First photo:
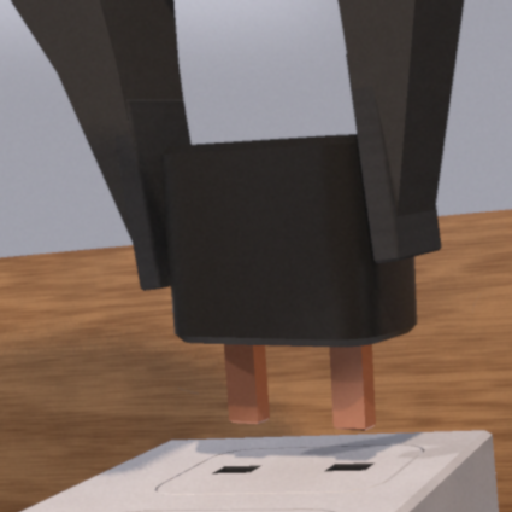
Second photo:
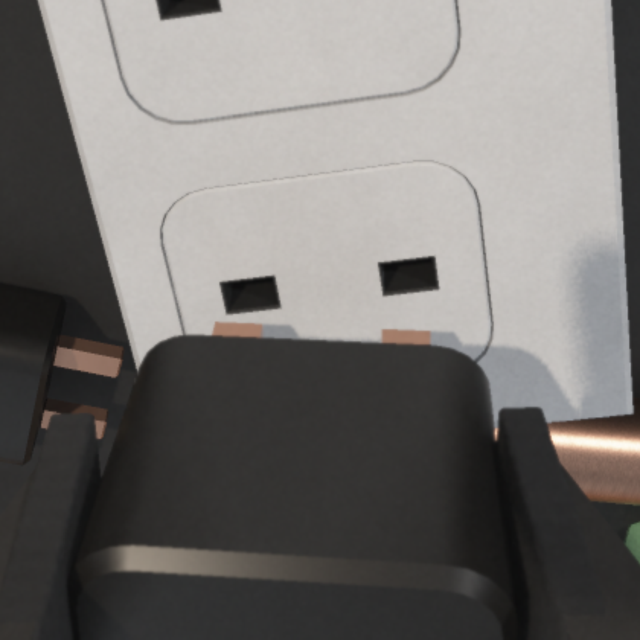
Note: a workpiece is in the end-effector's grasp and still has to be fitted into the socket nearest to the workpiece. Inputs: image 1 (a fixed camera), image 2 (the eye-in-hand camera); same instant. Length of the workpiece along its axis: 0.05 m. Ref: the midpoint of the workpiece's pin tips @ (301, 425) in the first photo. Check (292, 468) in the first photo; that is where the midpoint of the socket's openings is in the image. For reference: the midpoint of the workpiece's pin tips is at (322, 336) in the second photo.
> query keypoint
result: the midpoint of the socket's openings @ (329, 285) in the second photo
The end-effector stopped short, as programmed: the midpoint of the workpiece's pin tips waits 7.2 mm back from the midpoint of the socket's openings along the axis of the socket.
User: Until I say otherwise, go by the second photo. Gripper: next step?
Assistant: Swing the workpiece's tail end 3 degrees right, pivoting on its tip. Turn it 9 degrees counterclockwise, as seen from its tail end. Move the workpiece 0.9 mm right and 3.2 mm toward the camera. Then slide it straight in.
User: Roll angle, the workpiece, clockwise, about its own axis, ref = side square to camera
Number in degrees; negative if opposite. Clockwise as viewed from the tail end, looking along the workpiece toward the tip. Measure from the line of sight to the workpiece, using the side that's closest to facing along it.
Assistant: -5
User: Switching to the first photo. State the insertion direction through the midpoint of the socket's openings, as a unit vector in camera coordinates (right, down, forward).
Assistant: [0.10, 0.98, 0.19]
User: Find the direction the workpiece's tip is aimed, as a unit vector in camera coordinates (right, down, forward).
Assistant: [0.05, 0.98, 0.21]
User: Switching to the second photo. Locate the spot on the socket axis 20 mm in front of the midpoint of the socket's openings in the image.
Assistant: (328, 378)
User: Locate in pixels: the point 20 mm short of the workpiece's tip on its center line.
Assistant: (311, 441)
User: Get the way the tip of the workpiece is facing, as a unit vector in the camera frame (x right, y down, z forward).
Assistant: [0.09, -0.41, 0.91]
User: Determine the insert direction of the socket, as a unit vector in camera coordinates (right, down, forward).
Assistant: [0.04, -0.40, 0.92]
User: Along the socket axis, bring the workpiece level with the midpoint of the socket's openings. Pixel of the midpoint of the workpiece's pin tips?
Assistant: (322, 305)
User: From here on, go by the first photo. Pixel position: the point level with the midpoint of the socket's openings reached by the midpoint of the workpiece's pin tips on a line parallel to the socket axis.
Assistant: (305, 464)
